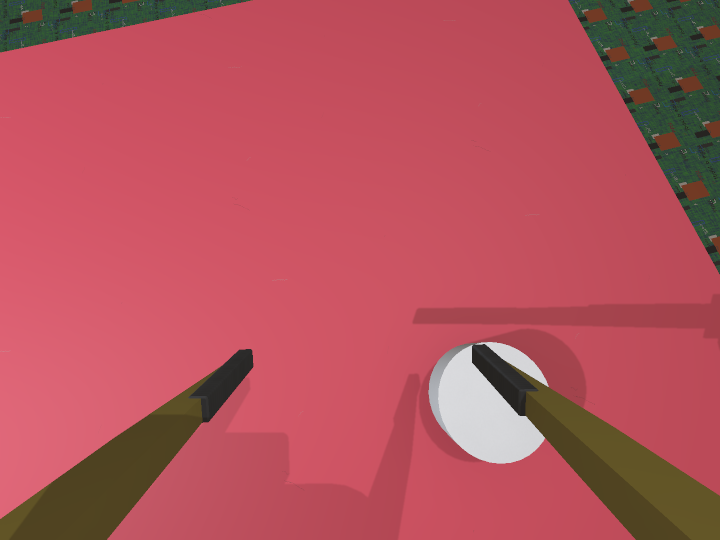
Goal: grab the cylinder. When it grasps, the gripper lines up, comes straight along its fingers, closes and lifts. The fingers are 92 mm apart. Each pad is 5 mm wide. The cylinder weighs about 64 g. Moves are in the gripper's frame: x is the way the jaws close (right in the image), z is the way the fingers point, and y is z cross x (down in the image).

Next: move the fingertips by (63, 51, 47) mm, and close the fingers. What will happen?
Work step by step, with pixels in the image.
Open fingertips: (392, 408) and (550, 405)
Their height above the table: 6 mm
Way in: clear.
The fingers overlap it by 21 mm from their tips.
Width at the pads: 59 mm
Once gripped, the pads press on it about 10° from head-on.
Weight: about 64 g
Center of mass: (486, 396)
The pads can hold that.
Answer: It's held firmly, and lifts cleanly.

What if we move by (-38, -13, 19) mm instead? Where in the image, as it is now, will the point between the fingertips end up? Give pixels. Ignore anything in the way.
(280, 315)

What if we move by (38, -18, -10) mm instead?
(459, 317)

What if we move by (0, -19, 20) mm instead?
(361, 302)

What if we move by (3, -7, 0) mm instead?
(369, 338)

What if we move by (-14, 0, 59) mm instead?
(338, 320)

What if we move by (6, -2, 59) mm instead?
(370, 315)
